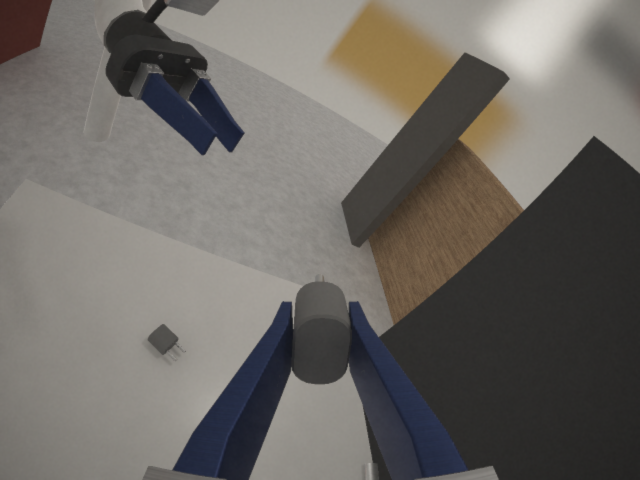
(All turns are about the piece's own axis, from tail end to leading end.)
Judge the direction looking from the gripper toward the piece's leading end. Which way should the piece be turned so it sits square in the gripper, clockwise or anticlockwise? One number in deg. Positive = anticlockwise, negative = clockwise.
5
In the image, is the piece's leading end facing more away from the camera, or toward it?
away
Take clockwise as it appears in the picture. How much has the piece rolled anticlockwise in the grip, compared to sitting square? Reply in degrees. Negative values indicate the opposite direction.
-5
